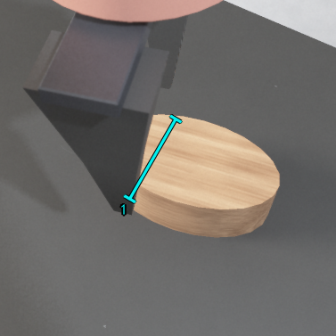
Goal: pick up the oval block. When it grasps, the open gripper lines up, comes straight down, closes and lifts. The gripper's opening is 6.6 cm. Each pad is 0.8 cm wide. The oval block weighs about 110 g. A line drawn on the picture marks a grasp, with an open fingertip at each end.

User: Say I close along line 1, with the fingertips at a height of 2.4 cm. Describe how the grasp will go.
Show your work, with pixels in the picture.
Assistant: Open fingertips: (129, 198) and (175, 119)
Way in: clear.
The fingers overlap it by 1.4 cm from their tips.
Width at the pads: 5.4 cm
Once gripped, the pads press on it about 15° from head-on.
Weight: about 110 g
Center of mass: (188, 175), 2.4 cm horizontally from the middle of where it's gripped
The pads can hold that.
Answer: It's held firmly, and lifts cleanly.
